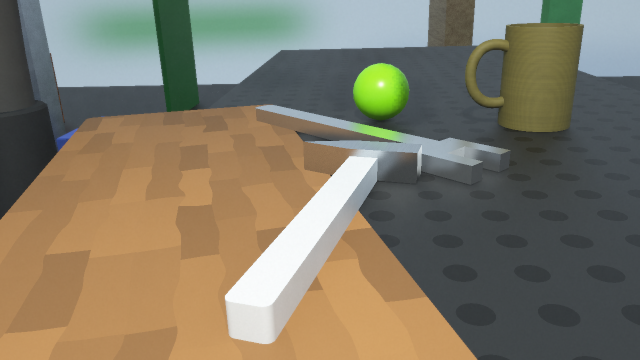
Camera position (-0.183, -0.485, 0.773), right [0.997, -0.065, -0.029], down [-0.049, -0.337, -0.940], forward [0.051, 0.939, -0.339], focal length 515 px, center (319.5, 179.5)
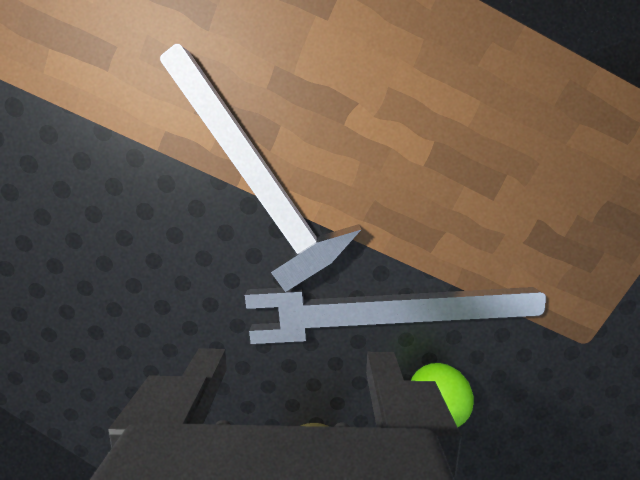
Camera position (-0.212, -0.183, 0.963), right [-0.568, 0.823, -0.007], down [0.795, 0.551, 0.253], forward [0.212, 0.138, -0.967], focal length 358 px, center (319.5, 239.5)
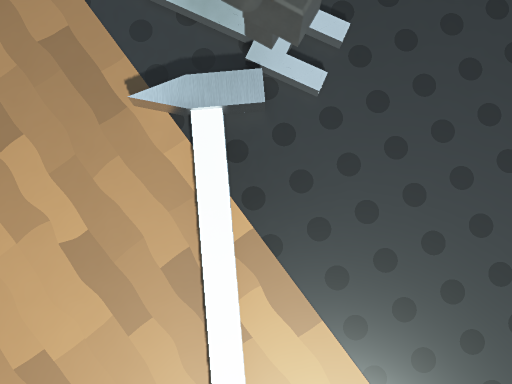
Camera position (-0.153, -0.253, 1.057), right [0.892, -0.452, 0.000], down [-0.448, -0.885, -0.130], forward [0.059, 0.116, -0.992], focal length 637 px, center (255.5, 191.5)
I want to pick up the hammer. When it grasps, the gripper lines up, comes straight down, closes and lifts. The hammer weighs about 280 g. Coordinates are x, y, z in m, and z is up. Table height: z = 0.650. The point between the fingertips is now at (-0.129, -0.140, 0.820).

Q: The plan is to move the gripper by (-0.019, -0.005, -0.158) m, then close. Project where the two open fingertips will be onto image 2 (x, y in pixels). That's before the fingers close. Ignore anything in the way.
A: (280, 235) and (353, 236)

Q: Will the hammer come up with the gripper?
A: No.

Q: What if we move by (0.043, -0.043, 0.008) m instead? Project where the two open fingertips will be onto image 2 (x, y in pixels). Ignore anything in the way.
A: (87, 389) and (231, 392)

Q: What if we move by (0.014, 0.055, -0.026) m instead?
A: (311, 399) and (425, 402)

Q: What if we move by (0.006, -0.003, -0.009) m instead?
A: (220, 352) and (352, 355)

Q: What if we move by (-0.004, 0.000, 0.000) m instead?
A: (231, 350) and (371, 353)
